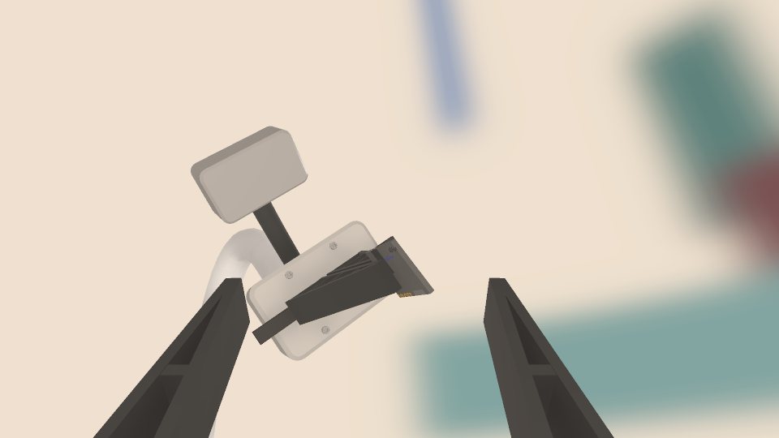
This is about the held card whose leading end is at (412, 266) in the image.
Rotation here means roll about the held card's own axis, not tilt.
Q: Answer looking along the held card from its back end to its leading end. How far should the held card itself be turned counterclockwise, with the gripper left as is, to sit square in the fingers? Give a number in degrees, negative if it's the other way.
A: 4
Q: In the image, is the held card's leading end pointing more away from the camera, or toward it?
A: toward
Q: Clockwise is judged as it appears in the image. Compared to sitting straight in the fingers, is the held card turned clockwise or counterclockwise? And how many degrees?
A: 4° counterclockwise
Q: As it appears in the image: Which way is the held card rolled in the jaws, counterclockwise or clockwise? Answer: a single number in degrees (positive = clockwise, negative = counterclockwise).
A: -4
